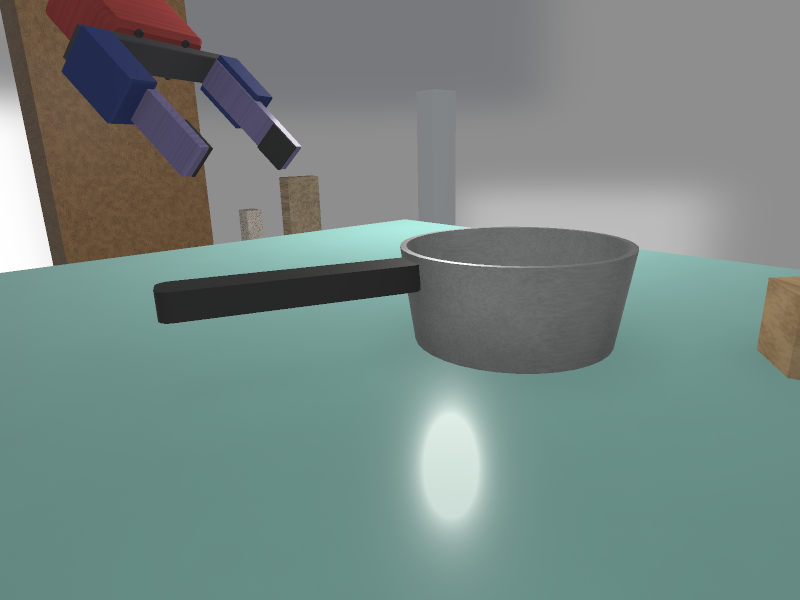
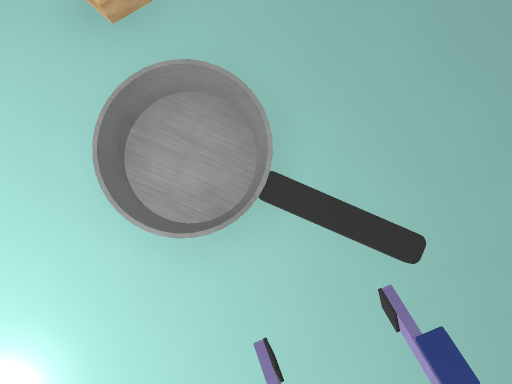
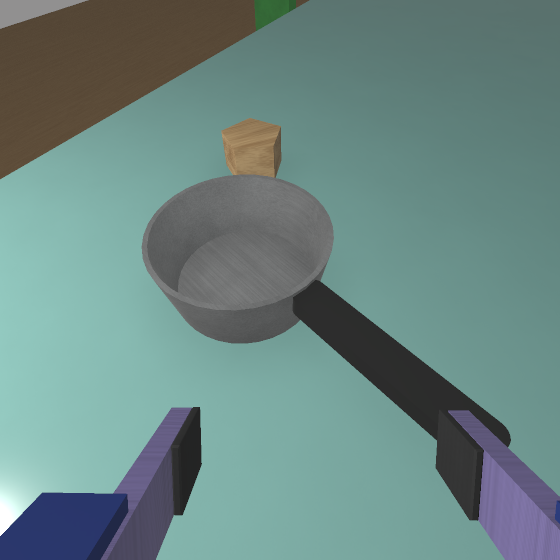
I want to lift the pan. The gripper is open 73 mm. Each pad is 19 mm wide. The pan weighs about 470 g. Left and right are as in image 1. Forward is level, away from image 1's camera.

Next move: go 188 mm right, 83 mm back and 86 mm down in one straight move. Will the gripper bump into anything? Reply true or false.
true
